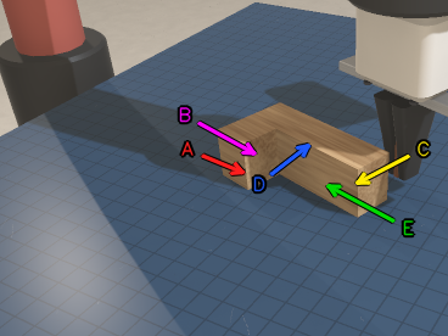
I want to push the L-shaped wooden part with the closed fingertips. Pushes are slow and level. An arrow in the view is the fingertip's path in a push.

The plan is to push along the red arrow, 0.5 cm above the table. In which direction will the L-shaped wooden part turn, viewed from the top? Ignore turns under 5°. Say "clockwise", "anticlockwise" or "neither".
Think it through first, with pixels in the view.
The push goes from [203, 156] to [242, 172].
In the view, it goes mostly right.
The center of mass is at [301, 155]. Projected to the push's height, it's at [302, 171].
The push's line passes below the center of mass.
Pushing right, below the center of mass, turns it counterclockwise.
Answer: anticlockwise
